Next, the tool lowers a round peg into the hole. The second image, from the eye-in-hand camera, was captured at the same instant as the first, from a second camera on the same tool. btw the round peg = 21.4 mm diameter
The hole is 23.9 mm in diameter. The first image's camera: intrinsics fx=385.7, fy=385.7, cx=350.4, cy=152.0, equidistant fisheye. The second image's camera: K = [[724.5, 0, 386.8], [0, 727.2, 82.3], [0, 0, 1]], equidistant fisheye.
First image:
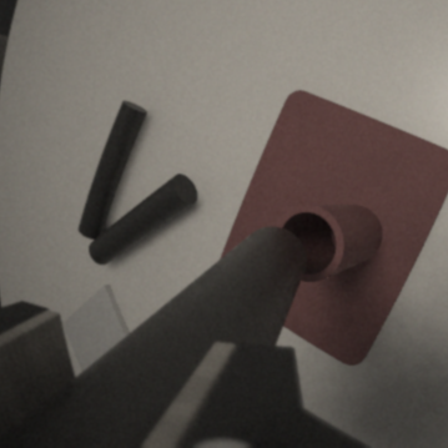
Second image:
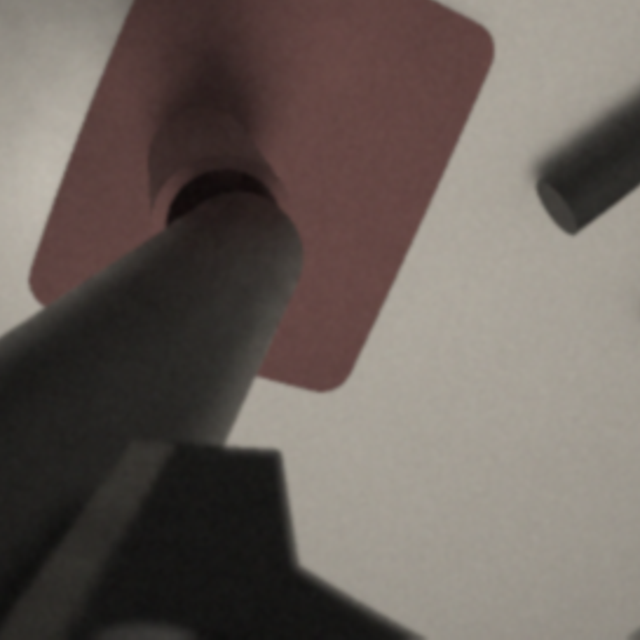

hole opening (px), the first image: (306, 243)
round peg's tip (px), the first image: (273, 258)
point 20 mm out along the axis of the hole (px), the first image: (280, 248)
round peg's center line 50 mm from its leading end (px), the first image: (225, 324)
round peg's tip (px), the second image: (241, 254)
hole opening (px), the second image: (224, 226)
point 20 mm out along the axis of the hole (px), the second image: (237, 262)
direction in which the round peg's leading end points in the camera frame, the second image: [0.00, 0.00, 1.00]
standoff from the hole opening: 24.1 mm
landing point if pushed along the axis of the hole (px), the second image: (224, 211)
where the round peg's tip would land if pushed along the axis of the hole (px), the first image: (306, 251)
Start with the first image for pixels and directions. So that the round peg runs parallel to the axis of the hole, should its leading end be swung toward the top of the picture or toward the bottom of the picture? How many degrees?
down, 12°
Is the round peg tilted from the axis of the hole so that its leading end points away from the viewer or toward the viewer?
away
